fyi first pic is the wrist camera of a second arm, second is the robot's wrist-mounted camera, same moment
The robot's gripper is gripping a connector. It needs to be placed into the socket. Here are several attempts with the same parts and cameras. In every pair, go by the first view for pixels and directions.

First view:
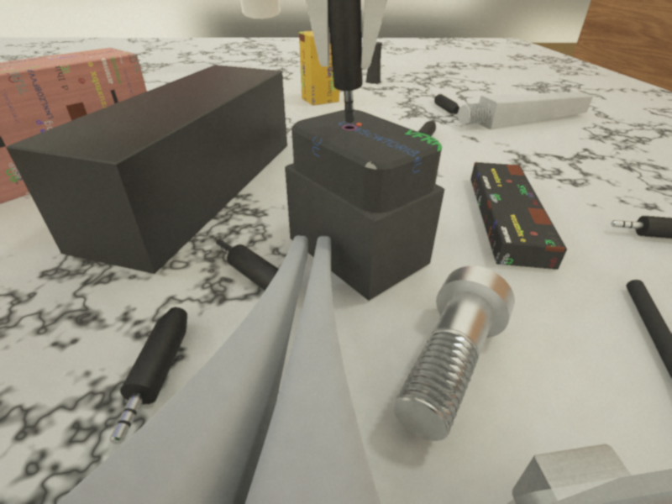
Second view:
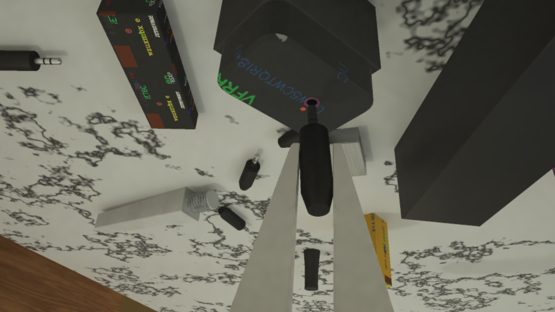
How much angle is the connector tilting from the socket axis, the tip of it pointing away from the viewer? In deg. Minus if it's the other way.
10
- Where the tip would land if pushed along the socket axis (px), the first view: (349, 127)

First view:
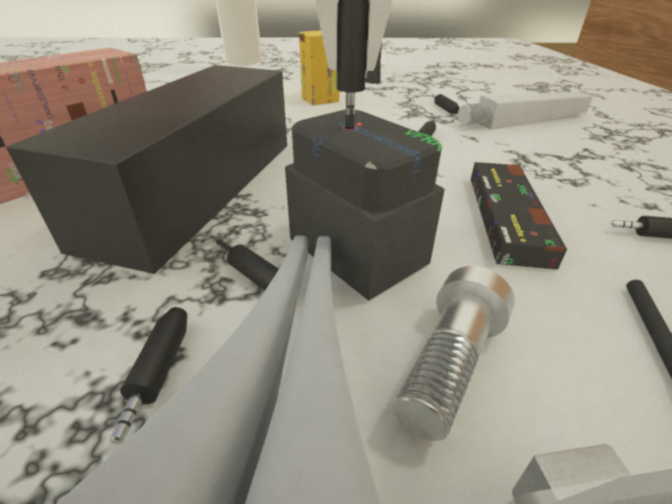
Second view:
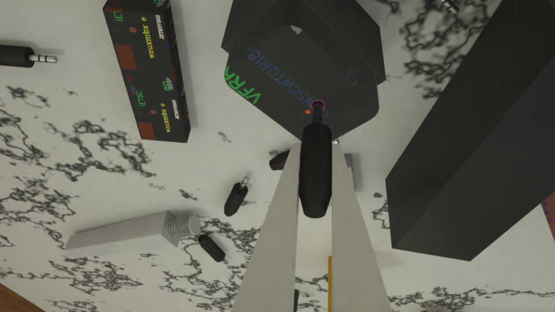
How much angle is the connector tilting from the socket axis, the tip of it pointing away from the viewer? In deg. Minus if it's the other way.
0
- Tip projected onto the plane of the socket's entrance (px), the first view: (349, 127)

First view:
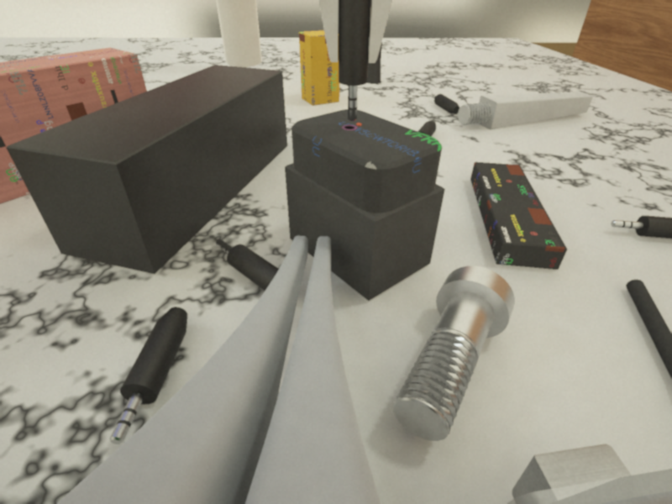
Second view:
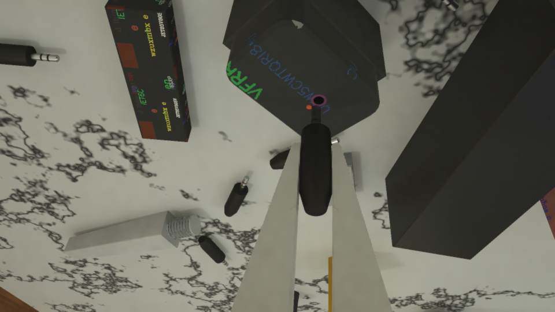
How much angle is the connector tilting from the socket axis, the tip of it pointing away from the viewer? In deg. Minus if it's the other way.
3
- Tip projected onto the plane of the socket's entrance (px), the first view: (352, 126)

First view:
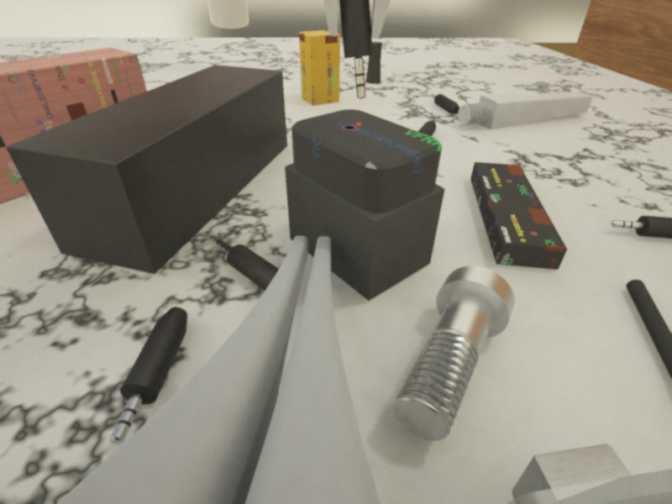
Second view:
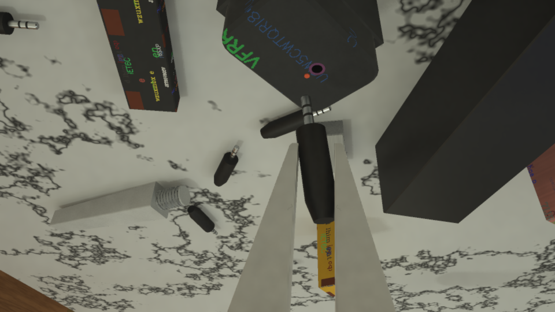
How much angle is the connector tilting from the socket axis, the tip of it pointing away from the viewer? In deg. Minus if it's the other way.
-10
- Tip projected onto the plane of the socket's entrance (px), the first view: (360, 124)

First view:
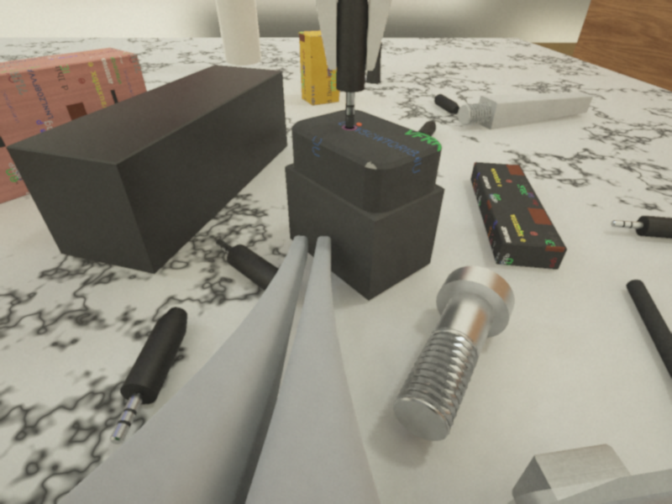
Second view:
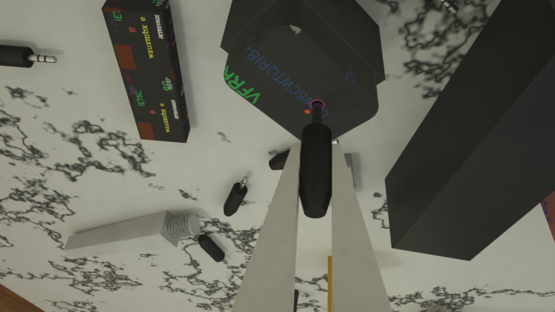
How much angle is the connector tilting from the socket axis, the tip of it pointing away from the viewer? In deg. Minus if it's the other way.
0
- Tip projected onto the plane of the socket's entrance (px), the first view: (349, 127)

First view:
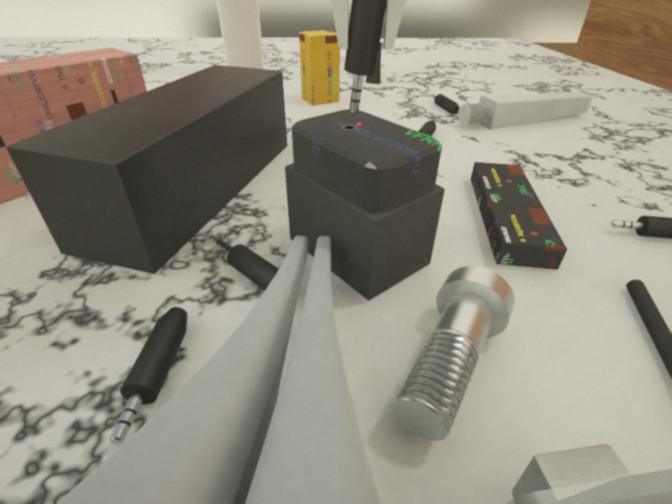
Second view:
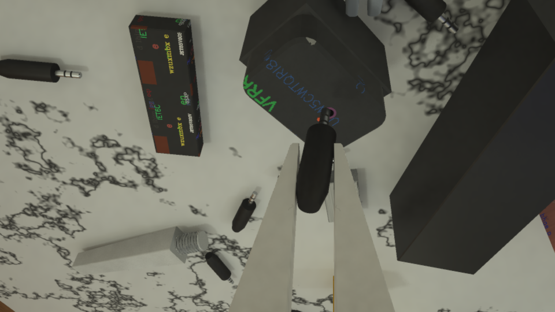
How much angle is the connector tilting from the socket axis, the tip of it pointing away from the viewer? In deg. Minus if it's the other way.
2
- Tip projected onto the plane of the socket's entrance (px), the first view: (352, 135)
